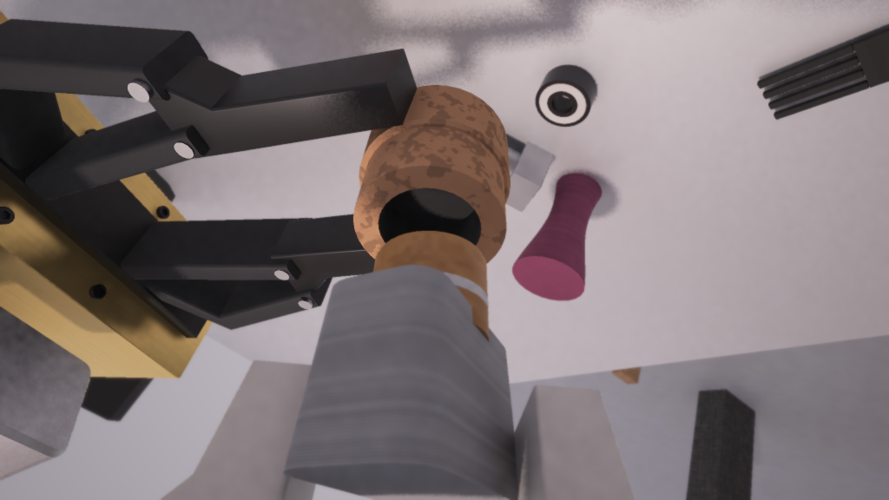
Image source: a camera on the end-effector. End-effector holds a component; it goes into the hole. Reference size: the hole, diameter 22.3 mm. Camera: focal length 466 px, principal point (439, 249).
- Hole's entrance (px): (429, 229)
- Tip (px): (430, 262)
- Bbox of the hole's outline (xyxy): [378, 188, 481, 264]
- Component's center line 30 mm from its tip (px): (422, 424)
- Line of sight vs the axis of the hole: 43 degrees
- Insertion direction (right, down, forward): [0.06, -0.71, 0.70]
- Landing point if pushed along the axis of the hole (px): (435, 218)
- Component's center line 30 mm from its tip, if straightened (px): (415, 411)
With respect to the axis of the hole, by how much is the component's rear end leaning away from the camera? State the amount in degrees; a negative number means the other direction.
10
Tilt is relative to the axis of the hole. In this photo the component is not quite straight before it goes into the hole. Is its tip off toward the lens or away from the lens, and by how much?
Toward the lens, 10°
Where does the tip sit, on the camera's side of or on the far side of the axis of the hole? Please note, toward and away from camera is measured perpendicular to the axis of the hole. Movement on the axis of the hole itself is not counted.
Camera's side
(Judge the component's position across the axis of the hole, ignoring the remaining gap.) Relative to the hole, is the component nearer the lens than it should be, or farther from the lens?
Nearer
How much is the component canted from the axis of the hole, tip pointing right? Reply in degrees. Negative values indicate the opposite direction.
-2
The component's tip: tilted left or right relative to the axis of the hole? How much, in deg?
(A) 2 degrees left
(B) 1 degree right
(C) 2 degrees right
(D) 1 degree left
A
